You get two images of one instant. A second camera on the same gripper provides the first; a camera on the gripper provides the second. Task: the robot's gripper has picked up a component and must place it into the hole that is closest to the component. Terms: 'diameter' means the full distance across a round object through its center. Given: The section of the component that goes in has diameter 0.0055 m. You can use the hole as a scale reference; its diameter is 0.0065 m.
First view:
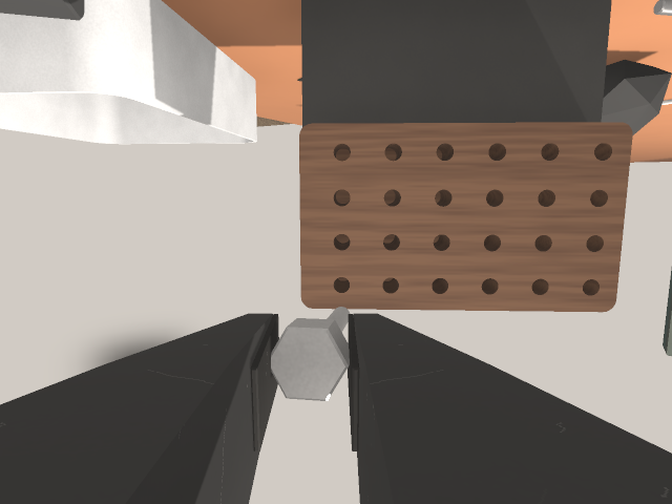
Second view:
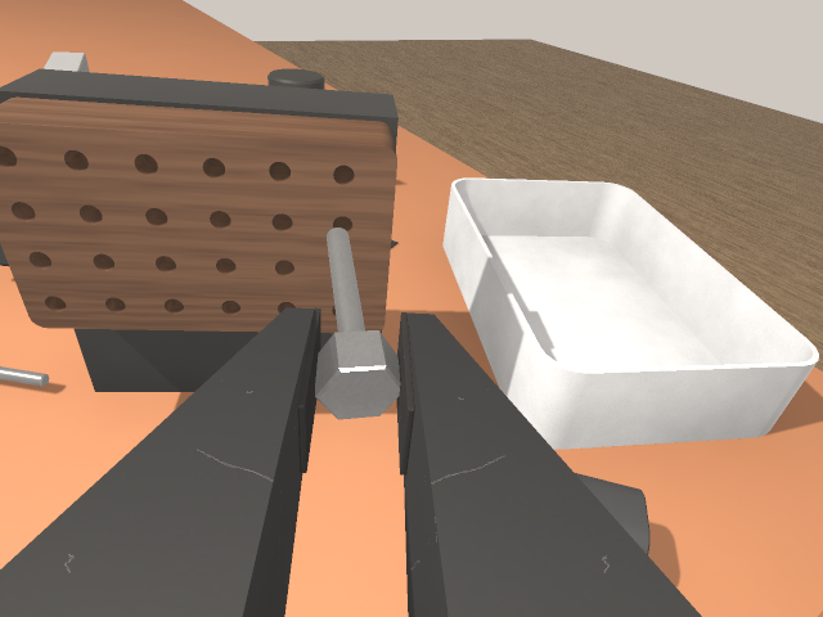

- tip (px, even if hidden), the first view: (341, 315)
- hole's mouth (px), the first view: (341, 285)
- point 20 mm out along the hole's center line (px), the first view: (340, 297)
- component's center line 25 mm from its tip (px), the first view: (328, 333)
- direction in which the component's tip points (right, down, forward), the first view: [0.15, -0.04, 0.99]
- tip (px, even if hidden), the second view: (337, 235)
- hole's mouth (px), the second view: (343, 175)
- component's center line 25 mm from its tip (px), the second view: (347, 300)
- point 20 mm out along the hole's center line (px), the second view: (342, 202)
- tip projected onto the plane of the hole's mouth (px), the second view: (340, 174)
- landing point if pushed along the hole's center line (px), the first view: (344, 285)
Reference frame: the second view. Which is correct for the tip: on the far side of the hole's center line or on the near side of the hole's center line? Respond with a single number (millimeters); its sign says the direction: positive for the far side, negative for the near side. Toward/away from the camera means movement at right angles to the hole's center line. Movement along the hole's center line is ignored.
0
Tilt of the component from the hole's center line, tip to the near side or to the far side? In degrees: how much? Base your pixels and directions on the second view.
5.9° to the near side
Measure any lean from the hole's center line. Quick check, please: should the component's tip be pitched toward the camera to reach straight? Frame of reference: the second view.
No
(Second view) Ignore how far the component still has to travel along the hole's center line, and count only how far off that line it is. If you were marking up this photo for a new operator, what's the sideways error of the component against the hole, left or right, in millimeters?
Left, 1 mm
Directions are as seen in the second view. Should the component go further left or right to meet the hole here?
right
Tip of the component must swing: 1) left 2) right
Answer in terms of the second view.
2
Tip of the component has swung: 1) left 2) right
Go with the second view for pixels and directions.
1
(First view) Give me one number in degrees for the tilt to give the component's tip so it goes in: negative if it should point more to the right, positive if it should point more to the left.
+6.1°
